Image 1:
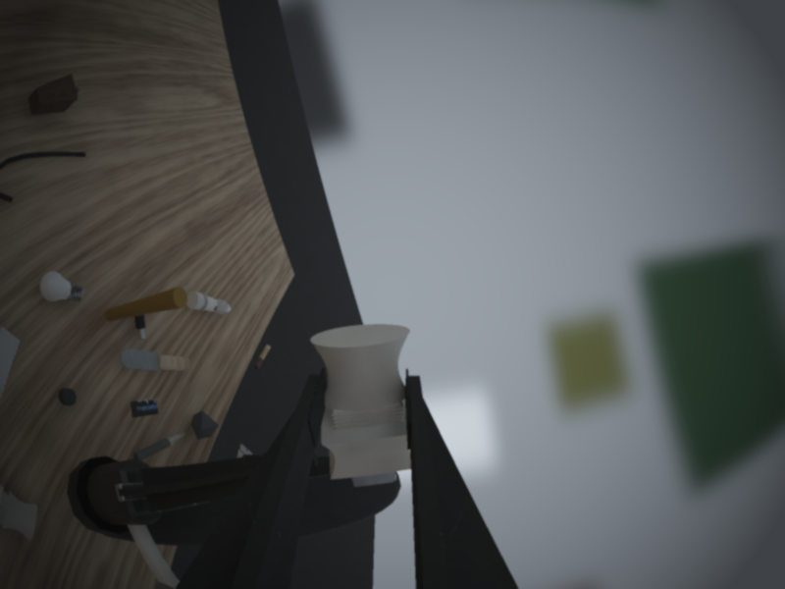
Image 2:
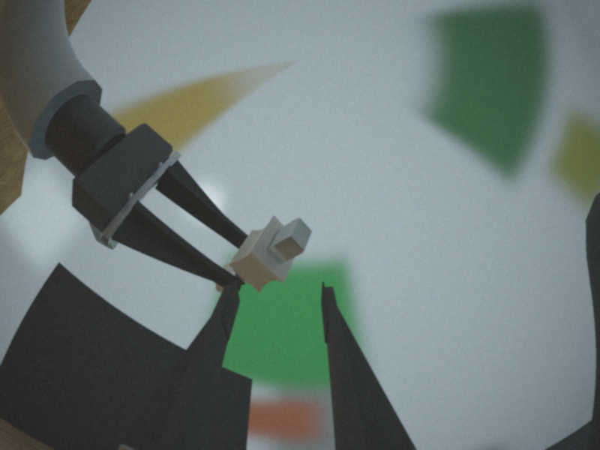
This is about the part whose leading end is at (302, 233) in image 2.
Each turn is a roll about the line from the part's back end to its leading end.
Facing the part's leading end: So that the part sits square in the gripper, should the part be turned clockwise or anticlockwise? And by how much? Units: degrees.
anticlockwise, 10°
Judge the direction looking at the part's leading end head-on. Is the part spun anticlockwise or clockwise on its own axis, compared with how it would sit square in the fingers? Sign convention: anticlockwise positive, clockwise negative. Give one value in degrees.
-10
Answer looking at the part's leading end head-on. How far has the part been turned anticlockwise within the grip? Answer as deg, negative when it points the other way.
-10
